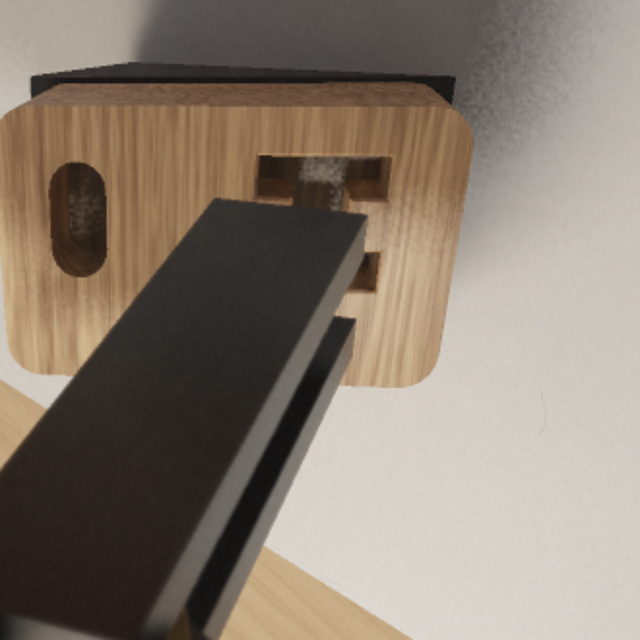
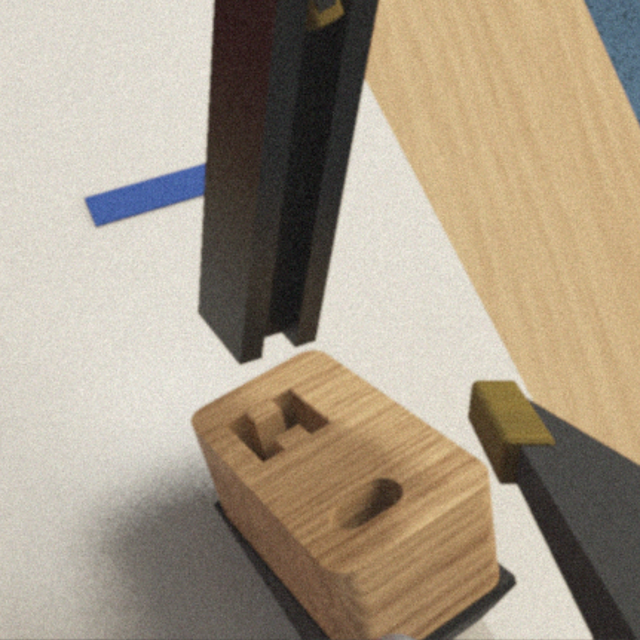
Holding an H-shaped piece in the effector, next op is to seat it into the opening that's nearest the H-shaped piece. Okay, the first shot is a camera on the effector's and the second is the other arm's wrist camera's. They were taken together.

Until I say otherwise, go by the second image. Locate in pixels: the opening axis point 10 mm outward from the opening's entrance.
(269,401)
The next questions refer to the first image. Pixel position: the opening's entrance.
(318,225)
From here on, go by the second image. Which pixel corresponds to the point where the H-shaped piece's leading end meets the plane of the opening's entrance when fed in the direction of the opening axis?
(286,432)
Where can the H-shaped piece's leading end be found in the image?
(256,327)
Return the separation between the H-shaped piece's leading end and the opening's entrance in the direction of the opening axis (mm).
45.4
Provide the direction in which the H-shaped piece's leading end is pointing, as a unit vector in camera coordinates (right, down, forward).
[-0.10, 0.73, 0.67]
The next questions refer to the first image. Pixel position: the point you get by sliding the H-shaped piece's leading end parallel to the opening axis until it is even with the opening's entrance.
(286,225)
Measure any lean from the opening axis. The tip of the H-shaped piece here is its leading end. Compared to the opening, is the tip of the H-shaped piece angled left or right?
Right.
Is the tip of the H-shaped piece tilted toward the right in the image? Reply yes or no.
yes
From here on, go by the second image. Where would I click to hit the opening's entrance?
(276,423)
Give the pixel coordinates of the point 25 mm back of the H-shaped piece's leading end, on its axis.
(263,262)
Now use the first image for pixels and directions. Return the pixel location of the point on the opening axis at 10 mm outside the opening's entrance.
(319,235)
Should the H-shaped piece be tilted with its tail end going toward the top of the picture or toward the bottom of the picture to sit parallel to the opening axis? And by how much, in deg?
13.1 degrees up
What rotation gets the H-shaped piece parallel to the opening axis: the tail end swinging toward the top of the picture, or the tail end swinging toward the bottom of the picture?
Up
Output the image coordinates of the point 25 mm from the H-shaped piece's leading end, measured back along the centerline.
(244,347)
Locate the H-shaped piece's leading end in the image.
(285,279)
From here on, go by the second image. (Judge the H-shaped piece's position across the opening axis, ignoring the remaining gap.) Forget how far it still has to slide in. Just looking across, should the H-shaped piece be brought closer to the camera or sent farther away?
farther away
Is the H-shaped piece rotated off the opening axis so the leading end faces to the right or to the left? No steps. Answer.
Left
